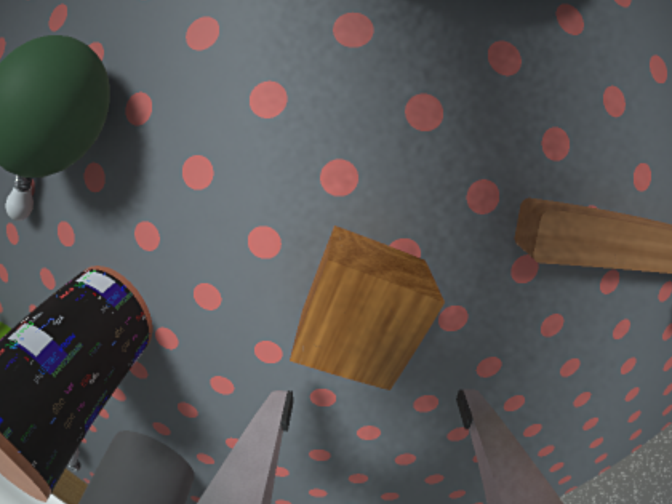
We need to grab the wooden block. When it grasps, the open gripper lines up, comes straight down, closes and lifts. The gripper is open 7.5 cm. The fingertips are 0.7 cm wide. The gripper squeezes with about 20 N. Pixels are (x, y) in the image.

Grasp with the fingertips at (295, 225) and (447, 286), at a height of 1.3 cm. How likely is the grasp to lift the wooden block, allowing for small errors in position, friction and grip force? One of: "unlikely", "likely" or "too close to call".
likely
